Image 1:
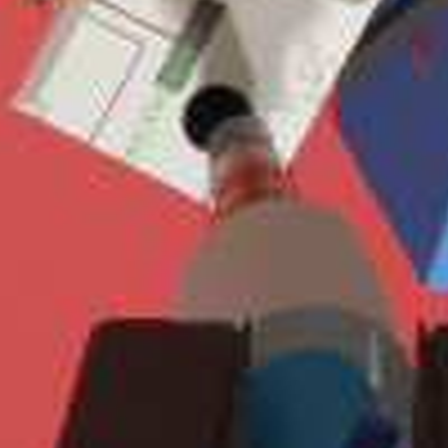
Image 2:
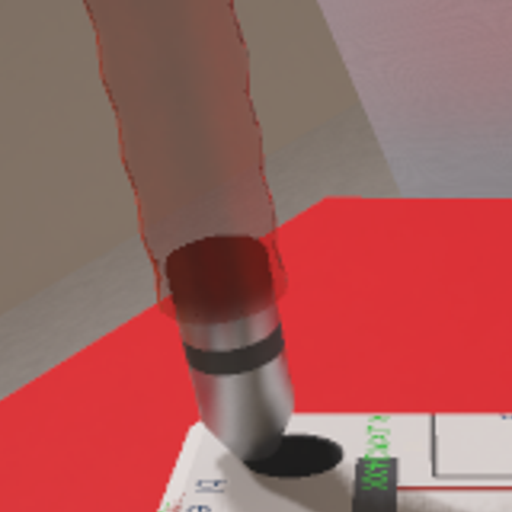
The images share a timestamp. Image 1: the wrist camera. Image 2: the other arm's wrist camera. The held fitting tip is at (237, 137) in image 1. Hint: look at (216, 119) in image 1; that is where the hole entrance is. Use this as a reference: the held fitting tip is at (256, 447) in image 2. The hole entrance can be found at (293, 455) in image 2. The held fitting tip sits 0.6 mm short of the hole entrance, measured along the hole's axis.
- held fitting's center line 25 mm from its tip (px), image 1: (257, 223)
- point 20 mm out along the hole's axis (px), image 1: (200, 206)
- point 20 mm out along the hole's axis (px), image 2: (282, 237)
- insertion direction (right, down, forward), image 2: [0.00, 0.88, 0.47]
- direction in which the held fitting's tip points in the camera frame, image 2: [0.09, 0.78, 0.62]
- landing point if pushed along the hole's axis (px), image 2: (256, 452)
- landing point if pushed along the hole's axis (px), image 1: (238, 134)

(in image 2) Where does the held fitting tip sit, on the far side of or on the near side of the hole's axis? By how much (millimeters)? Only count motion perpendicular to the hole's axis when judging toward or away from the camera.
1 mm to the far side

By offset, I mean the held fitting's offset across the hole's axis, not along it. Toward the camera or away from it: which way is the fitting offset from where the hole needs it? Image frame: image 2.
Away

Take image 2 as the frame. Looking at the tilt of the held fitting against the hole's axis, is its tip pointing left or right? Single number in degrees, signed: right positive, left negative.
6.6

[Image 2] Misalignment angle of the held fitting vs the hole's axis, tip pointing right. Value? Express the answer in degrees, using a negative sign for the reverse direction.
6.6

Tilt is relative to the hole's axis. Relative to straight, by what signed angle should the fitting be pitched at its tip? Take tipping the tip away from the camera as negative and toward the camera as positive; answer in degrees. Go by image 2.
+9.5°

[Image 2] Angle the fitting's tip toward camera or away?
toward
